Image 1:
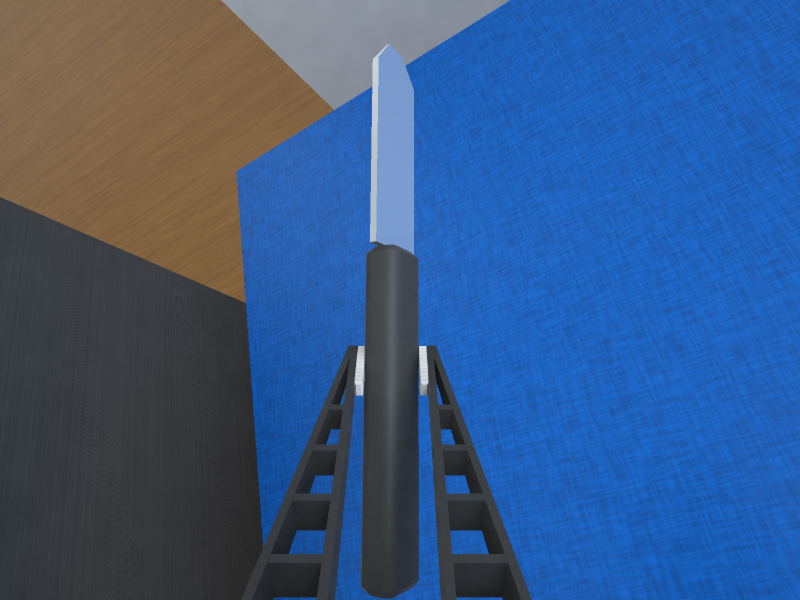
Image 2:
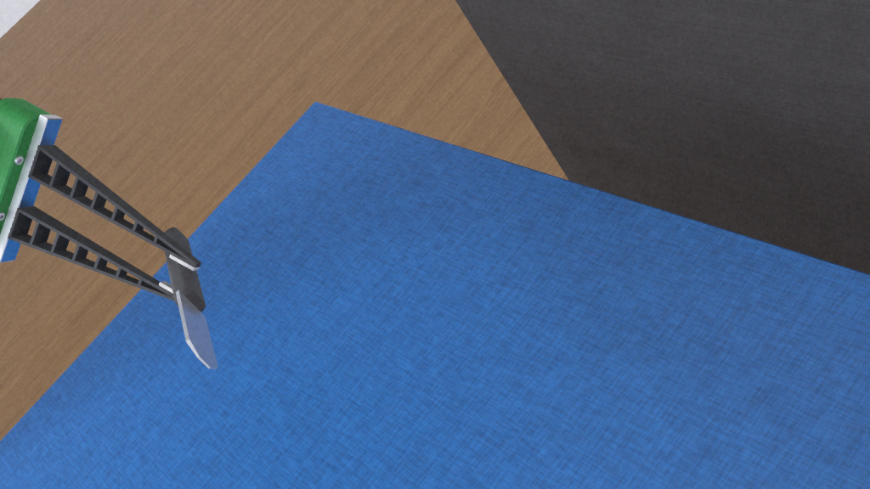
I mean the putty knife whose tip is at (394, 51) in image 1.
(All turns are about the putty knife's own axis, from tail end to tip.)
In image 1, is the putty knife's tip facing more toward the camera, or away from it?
Away

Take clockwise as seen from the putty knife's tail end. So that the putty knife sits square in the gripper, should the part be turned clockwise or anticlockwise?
Clockwise
